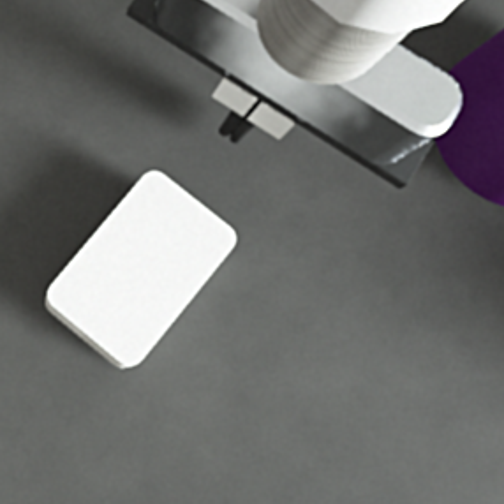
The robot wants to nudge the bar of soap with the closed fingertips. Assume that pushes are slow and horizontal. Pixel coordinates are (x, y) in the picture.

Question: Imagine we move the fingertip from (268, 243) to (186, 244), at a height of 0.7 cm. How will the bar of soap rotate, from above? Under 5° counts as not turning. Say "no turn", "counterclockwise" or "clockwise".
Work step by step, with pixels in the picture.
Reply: In the picture, it goes mostly left.
The center of mass is at (137, 270).
The push's line passes above the center of mass.
Pushing left, above the center of mass, turns it counterclockwise.
Answer: counterclockwise
